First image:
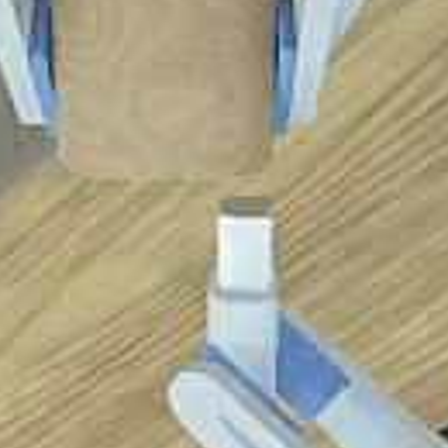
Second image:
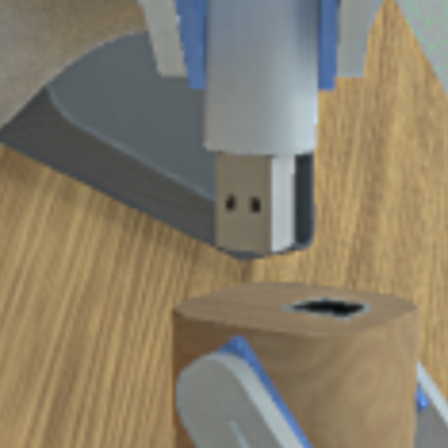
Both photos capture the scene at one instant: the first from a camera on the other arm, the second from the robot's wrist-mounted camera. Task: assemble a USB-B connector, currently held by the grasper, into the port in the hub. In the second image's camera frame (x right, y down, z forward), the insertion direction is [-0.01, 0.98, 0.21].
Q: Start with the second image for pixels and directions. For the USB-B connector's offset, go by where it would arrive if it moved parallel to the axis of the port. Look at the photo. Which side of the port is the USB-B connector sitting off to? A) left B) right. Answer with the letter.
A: A
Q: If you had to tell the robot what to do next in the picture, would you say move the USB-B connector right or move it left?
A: I'd say move it right.
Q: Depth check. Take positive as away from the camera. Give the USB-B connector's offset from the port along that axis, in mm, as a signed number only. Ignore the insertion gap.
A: -8.7
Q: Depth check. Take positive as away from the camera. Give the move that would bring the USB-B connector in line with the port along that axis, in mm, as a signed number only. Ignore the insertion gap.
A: +8.7
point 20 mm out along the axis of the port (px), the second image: (333, 157)
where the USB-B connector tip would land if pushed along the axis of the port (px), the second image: (258, 322)
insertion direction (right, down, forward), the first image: [0.00, -0.87, -0.49]
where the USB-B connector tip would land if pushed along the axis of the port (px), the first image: (246, 142)
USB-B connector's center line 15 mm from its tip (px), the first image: (243, 299)
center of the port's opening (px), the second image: (330, 307)
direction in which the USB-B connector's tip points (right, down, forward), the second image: [-0.02, 0.98, 0.21]
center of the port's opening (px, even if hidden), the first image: (155, 151)
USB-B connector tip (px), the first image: (245, 206)
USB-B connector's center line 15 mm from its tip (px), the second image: (260, 125)
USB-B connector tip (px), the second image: (258, 246)
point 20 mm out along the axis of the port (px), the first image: (158, 282)
